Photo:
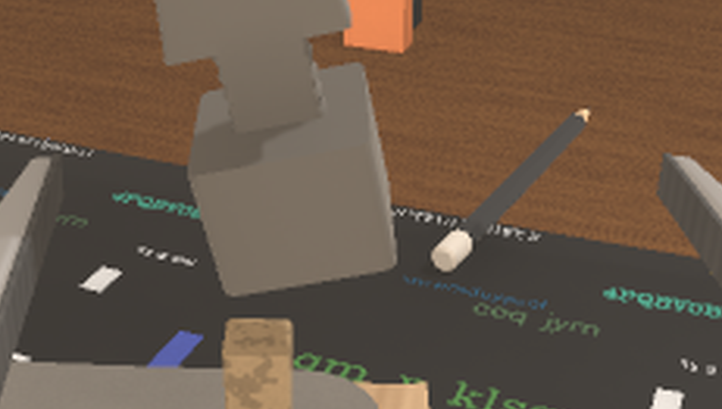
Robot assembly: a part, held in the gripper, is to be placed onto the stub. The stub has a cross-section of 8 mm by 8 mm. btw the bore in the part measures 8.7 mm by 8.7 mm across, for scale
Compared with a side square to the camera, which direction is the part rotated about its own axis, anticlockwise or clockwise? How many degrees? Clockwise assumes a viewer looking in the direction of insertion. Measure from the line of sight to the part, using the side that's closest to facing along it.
8° clockwise
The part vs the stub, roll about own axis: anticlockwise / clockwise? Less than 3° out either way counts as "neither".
neither
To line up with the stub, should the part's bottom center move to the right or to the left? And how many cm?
0.65 cm left
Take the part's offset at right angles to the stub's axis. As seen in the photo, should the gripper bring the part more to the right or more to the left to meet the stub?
It should bring it more to the left.
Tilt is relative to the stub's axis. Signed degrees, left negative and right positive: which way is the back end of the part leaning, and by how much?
-12°
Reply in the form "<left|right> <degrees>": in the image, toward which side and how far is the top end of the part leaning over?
left 12
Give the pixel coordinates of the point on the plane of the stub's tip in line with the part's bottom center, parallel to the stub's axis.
(311,335)
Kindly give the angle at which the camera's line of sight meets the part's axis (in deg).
57
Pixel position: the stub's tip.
(257,337)
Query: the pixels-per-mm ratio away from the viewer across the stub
4.6
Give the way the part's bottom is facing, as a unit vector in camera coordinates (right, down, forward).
[0.24, 0.87, 0.44]
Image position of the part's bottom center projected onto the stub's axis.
(254,237)
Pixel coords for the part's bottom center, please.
(310,235)
